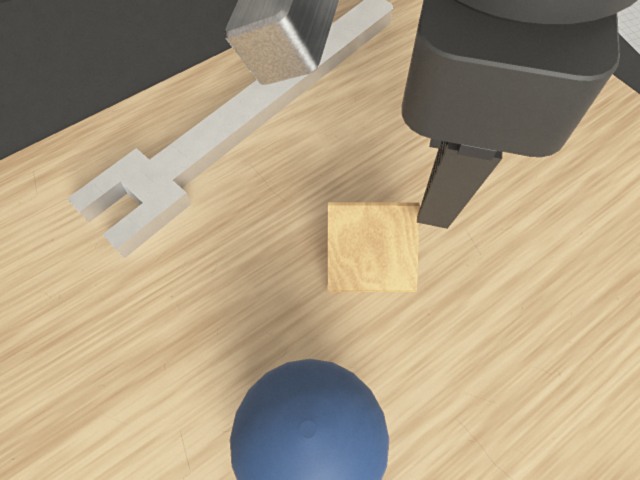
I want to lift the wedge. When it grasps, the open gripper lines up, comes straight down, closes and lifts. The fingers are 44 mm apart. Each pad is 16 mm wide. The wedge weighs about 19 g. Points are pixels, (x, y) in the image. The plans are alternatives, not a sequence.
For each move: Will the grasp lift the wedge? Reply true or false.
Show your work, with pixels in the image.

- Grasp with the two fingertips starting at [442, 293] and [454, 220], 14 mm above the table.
Way in: clear.
Between the pads: nothing. They close 8 mm to the side of it.
Answer: false

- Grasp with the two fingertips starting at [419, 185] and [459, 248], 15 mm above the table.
Way in: clear.
Between the pads: nothing. They close 5 mm to the side of it.
Answer: false
